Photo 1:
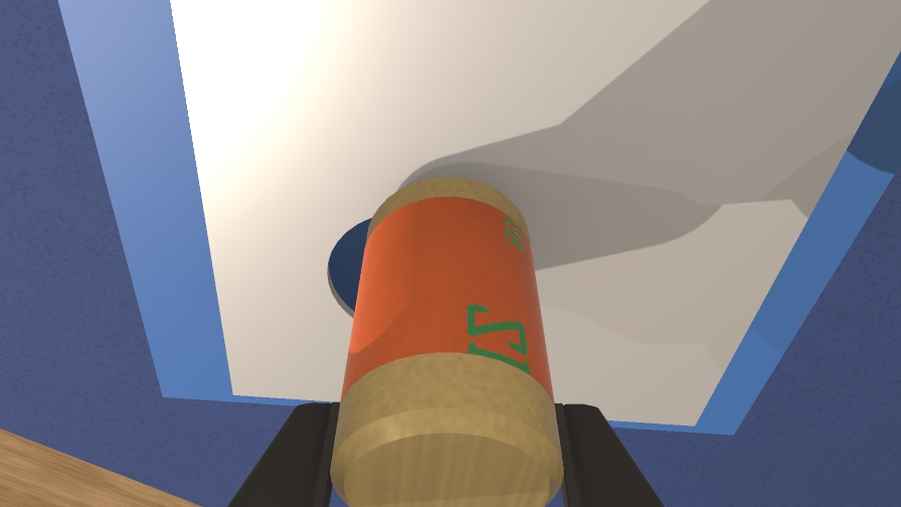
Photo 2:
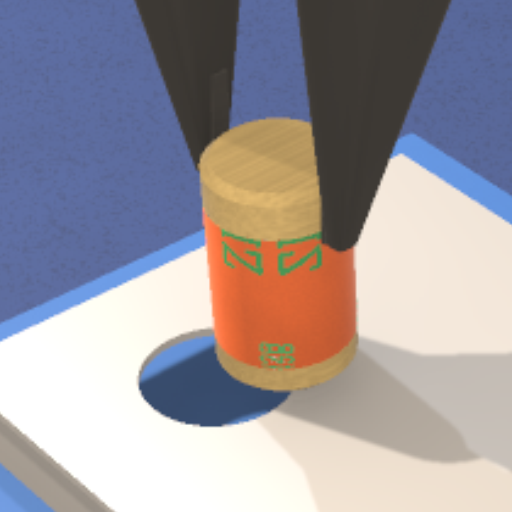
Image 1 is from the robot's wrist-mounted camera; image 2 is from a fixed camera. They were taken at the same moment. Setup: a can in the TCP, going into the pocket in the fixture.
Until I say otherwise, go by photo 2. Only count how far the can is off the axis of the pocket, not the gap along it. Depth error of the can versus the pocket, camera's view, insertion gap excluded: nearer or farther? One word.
farther
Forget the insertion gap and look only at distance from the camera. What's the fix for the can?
Move it toward the camera.
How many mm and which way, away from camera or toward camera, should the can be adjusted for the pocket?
2.8 mm toward the camera.
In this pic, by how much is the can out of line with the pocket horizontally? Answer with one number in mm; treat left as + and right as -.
-14.9 mm
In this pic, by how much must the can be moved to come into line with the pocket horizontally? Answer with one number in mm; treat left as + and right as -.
+14.9 mm
